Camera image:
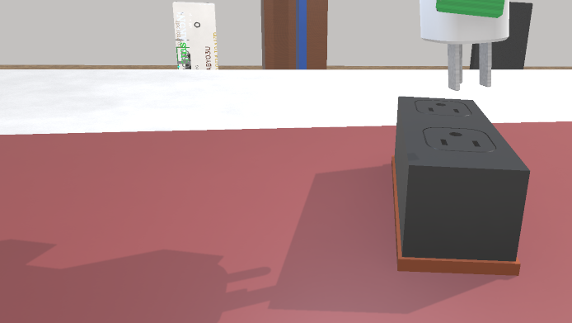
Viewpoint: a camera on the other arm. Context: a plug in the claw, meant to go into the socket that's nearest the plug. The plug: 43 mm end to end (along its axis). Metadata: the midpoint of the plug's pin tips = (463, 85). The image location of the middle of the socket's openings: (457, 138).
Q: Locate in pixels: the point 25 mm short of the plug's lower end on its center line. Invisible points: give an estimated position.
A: (462, 17)

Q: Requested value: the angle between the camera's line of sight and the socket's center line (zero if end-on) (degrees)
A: 72 degrees

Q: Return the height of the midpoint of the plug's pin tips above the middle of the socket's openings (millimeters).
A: 22.8 mm

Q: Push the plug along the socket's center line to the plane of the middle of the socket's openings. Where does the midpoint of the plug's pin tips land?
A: (457, 143)

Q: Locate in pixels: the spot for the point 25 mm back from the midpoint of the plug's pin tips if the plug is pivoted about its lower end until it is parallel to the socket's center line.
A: (470, 17)

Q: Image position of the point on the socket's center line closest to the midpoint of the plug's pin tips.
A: (463, 83)

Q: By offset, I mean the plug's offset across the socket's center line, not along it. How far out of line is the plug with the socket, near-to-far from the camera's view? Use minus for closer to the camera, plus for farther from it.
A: -5.5 mm

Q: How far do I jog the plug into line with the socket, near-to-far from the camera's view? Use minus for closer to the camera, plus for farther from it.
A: +5.5 mm

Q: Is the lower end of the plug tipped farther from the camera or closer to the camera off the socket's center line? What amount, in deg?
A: Closer, 1 degree

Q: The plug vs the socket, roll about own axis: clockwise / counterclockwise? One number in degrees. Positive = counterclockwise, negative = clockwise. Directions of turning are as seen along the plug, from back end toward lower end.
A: 17

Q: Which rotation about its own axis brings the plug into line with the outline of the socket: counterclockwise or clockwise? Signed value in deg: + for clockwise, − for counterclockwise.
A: 17

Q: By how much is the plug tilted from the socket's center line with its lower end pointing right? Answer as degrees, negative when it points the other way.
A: 7

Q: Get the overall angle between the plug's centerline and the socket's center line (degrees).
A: 7 degrees
